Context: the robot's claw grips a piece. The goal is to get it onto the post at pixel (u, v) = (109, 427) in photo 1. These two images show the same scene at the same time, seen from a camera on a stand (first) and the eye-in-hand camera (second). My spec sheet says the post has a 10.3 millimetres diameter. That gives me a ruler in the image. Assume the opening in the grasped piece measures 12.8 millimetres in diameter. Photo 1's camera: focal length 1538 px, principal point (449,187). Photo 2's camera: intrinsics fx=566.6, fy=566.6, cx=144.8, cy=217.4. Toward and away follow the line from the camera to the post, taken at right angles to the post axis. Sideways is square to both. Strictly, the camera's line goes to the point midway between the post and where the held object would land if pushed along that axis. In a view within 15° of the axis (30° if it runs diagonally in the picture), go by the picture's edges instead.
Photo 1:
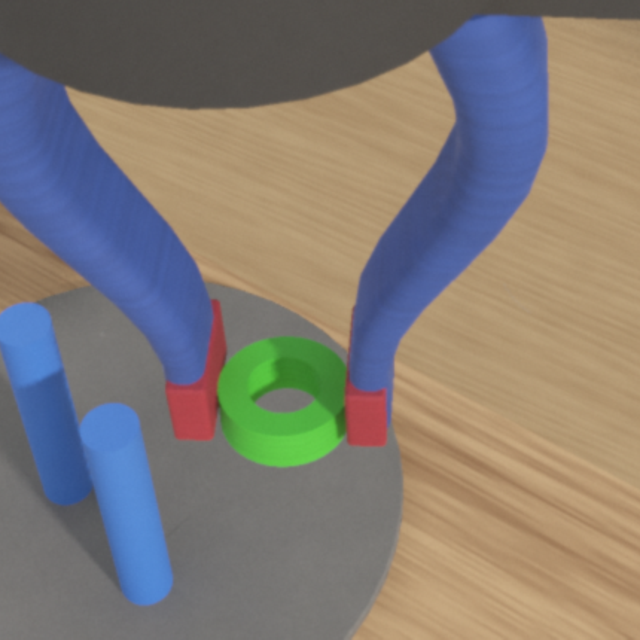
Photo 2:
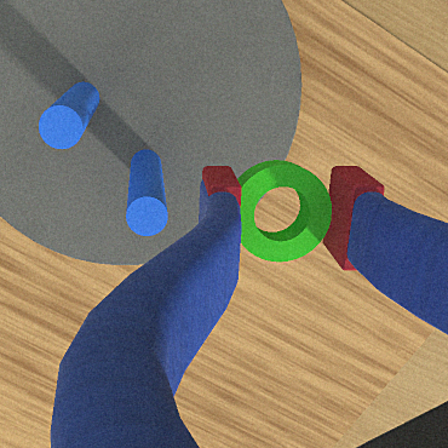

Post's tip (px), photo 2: (146,216)
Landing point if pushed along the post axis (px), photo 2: (272,205)
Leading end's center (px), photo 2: (273,206)
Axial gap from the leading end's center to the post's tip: 1.2 mm
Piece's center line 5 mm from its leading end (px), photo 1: (284,397)
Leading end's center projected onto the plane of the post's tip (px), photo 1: (286,419)
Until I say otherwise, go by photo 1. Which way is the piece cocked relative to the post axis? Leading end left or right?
Left
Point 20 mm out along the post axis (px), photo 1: (92,358)
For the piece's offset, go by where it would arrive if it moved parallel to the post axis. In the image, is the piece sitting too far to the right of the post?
Yes
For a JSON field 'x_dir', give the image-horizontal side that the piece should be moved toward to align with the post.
left
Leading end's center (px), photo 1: (286,416)
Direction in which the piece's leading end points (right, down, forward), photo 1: [-0.03, 0.75, 0.66]
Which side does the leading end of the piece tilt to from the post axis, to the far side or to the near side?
Near side
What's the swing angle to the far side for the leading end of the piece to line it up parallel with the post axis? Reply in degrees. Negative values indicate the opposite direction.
5
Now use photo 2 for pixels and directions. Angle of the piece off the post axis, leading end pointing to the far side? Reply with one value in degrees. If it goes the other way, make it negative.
5
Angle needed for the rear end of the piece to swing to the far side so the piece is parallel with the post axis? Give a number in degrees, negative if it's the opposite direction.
5
